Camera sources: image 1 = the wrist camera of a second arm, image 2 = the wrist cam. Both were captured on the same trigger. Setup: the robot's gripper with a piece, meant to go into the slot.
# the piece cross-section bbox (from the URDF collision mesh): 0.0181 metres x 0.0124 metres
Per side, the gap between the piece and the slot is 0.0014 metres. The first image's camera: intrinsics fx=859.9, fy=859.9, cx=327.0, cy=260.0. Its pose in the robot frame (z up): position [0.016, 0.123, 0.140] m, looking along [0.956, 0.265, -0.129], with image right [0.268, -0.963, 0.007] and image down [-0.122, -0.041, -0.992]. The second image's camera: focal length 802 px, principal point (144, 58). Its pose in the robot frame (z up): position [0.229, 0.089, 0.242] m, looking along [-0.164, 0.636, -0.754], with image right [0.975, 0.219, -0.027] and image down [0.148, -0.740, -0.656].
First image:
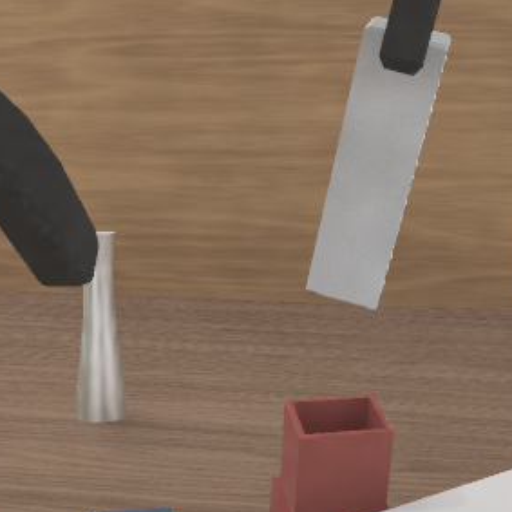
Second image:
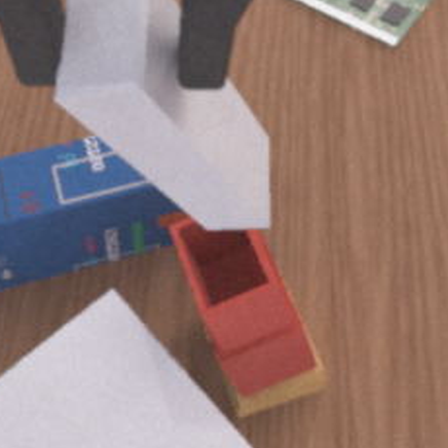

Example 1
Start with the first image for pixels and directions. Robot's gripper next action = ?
Swing the piece's back end 8° left and 7° farther from the camera, pivoting on its tip. Turn it 24° counterclockwise, as seen from its back end. Move the piece 1.0 mm right and 9.6 mm closer to the camera. Then guide it straight in.
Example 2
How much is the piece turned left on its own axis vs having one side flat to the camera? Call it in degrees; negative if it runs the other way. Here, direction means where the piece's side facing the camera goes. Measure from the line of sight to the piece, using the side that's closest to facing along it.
+4
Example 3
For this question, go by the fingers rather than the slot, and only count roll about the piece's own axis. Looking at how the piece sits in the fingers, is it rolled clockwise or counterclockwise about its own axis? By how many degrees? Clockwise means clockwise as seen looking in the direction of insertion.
Clockwise, 2°
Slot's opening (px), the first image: (338, 415)
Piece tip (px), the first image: (344, 290)
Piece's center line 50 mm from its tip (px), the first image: (391, 103)
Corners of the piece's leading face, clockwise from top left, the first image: (318, 272), (378, 289), (372, 309), (309, 291)
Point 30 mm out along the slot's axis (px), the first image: (347, 308)
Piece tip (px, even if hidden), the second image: (239, 184)
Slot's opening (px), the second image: (221, 254)
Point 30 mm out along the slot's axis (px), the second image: (193, 197)
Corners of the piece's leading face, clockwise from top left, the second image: (215, 148), (265, 144), (266, 224), (213, 226)
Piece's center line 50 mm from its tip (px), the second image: (148, 82)
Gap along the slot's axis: 30.5 mm
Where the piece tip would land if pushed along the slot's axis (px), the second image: (262, 245)
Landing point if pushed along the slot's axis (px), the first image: (335, 395)
